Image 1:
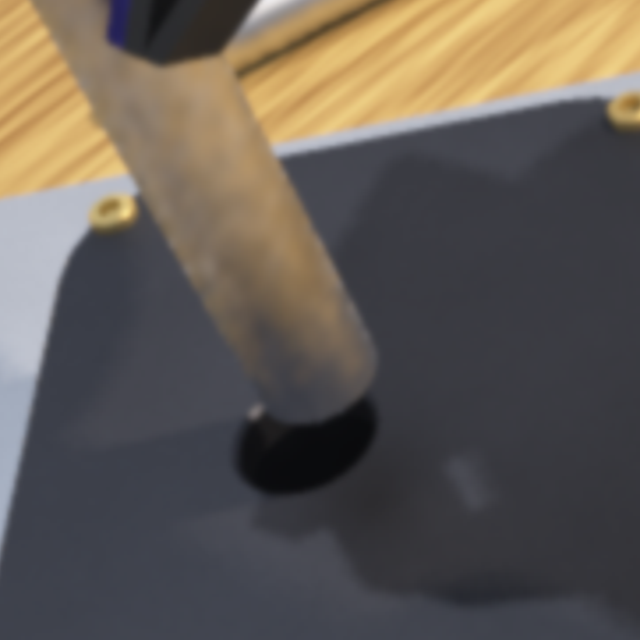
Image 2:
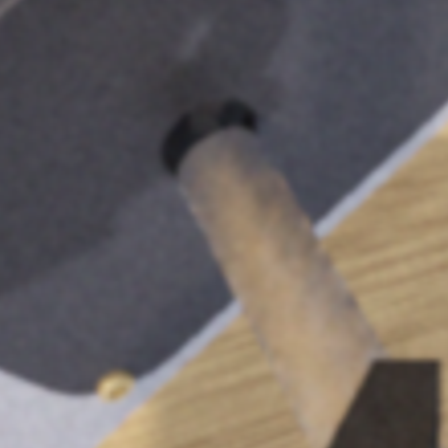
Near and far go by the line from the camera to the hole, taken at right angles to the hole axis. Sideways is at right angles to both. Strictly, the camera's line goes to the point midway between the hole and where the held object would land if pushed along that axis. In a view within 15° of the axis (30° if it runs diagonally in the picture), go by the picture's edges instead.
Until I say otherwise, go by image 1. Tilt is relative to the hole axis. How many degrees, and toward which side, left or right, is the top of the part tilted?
3 degrees, left

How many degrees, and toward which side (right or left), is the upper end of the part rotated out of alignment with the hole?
3° to the left

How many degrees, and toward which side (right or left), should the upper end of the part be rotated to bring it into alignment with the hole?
3° to the right

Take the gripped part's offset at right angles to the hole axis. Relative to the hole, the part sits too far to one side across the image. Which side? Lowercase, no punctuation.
right

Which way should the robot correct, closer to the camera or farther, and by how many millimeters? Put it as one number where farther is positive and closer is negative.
+2.7 mm

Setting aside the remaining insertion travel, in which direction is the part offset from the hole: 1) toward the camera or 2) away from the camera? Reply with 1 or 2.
1

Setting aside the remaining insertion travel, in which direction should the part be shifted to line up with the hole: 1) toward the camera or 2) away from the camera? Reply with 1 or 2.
2
